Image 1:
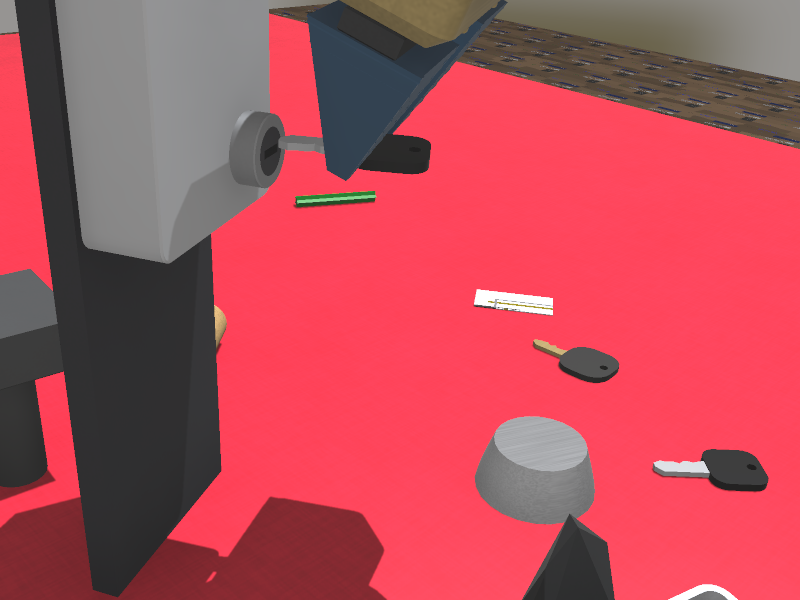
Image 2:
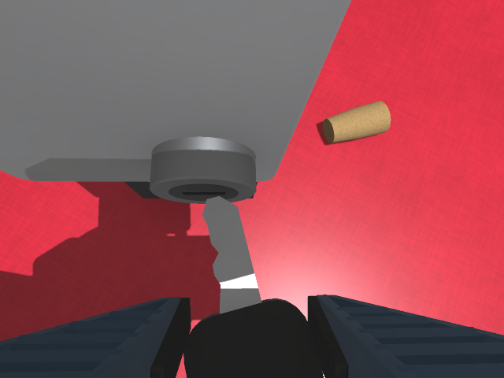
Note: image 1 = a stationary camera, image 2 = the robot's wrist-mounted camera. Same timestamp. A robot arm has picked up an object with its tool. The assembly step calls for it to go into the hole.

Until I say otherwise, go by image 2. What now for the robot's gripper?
Swing the object's tail end 14° left, pivoting on its tip. Turn it 3° clockwise, as seen from its tail end. Shift the object 2.0 mm left and 2.5 mm farther from the camera. Then push it straight in.
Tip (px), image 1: (279, 142)
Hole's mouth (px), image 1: (270, 151)
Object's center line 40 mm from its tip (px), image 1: (413, 154)
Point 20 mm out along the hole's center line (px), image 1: (334, 161)
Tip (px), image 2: (213, 198)
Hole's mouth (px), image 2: (204, 193)
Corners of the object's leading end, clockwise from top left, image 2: (206, 199), (219, 196), (220, 198), (208, 201)
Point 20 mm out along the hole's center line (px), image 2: (201, 293)
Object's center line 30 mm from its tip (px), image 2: (250, 355)
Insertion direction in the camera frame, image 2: [-0.01, -0.97, 0.26]
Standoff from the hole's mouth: 1.7 mm
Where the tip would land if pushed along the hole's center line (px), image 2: (213, 190)
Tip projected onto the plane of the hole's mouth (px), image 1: (273, 141)
